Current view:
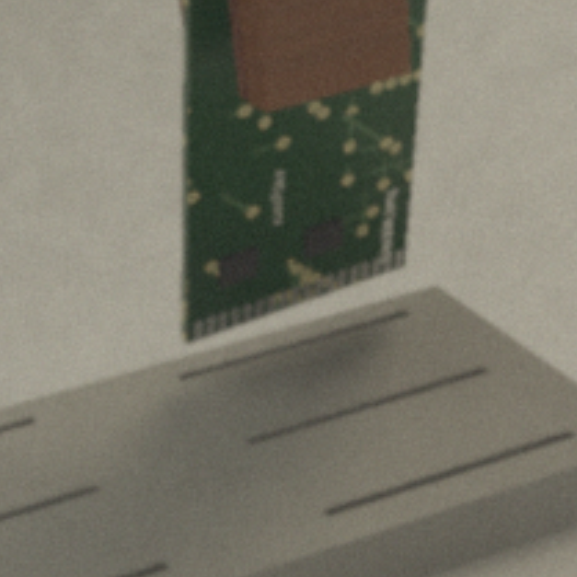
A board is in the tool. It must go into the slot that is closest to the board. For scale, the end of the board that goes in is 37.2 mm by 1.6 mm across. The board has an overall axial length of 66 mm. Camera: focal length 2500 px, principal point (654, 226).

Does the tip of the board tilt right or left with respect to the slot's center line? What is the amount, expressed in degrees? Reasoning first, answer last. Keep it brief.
Tip at (295, 302)
30 mm back along its center line: (303, 146)
If it were straight, that would be at (274, 114)
The difference has a component of 24.2 px right
At about 7.03 px/mm, that's 24.2 / 7.03 = 3.4 mm
Its tail end leans asin(3.4 / 30) = 7° that way, so its tip points left
Answer: Left, 7 degrees

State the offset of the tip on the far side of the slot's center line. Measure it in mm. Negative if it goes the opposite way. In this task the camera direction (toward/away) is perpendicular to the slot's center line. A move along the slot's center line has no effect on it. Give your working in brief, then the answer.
Tip at (295, 302), slot at (295, 343)
Gap along the axis ≈ 7.7 mm
Pushed straight in, it lands at (300, 348)
Its miss has a component of 5.5 px to the near side
Scale that way ≈ 2.76 px/mm
Offset = 5.5 / 2.76 = 2.0 mm
Answer: -2.0

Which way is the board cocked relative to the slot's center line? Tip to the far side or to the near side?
Far side

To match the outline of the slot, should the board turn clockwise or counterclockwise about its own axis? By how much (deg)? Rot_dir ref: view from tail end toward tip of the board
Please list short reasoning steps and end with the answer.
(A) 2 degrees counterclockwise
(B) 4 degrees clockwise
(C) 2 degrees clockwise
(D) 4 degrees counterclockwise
Across its tip, its midline runs from (183, 342) to (402, 264)
Matched to the slot, that would run from (179, 336) to (406, 270)
So it's rolled about 4° counterclockwise
Answer: B

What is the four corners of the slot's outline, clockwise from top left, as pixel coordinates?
(176, 374), (404, 309), (410, 314), (182, 379)

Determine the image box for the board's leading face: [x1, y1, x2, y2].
[181, 261, 404, 345]

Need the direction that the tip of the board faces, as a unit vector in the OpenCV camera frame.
[-0.13, 0.76, 0.64]
